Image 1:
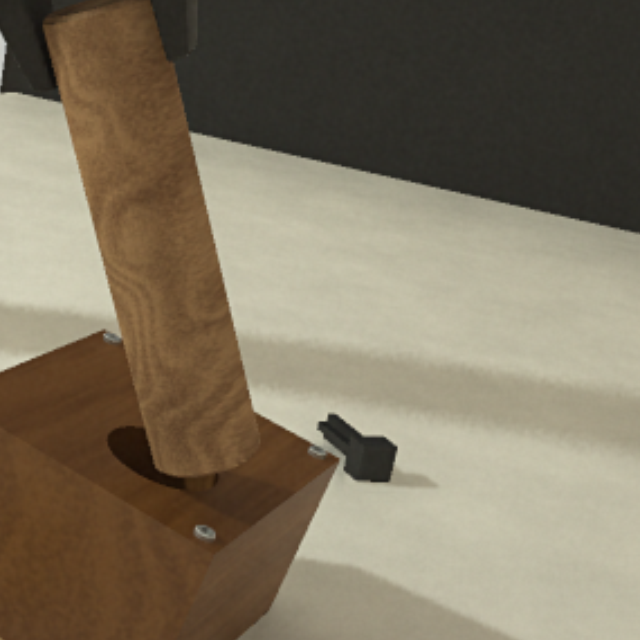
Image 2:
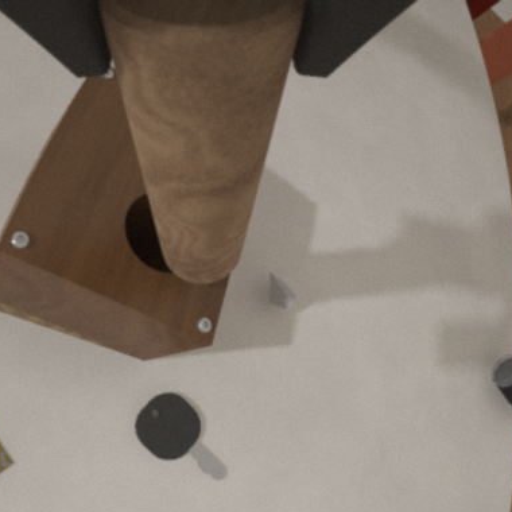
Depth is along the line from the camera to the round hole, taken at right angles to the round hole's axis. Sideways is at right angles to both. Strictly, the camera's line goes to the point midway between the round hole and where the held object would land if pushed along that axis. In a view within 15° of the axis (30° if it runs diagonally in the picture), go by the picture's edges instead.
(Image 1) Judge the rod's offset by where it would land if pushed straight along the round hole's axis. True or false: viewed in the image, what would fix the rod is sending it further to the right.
False

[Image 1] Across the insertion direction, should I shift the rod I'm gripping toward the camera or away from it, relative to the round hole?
I should shift it away from the camera.

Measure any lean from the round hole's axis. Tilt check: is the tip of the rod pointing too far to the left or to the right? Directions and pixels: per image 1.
right
